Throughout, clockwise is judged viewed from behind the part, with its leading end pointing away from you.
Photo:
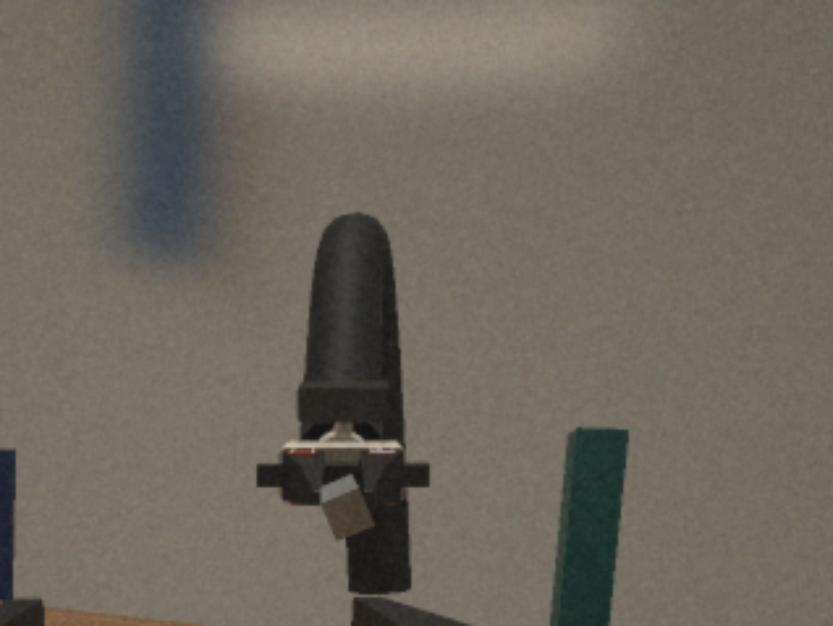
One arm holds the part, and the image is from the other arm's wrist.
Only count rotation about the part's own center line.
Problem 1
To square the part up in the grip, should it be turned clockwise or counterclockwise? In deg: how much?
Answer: 23.5 degrees counterclockwise

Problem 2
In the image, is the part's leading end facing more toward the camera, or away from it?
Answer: Toward
